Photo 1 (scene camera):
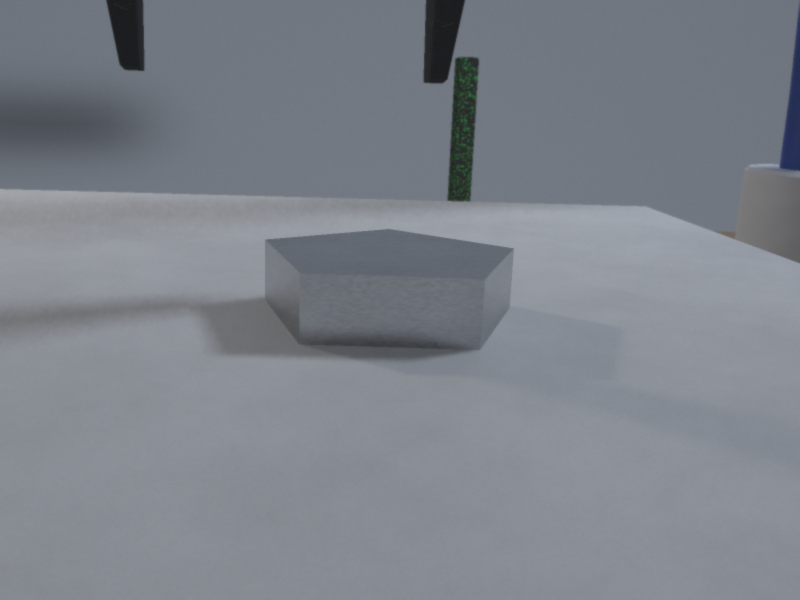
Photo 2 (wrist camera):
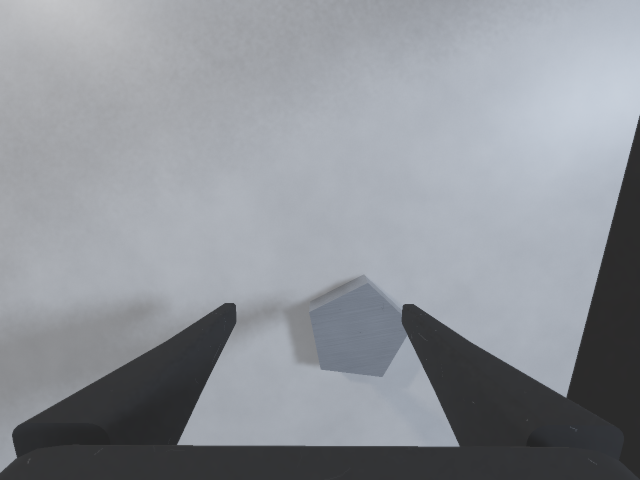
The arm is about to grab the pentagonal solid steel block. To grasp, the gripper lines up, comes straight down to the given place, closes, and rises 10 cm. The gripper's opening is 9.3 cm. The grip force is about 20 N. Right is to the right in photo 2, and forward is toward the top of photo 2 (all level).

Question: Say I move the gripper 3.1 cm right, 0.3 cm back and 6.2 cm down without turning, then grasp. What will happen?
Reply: It slips out as the fingers close.

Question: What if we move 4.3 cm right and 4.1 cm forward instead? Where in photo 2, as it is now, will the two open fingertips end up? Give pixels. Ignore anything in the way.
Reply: [313, 240] and [487, 241]

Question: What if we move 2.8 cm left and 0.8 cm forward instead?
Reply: [184, 298] and [351, 299]

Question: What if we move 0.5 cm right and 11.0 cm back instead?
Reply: [254, 473] and [400, 474]
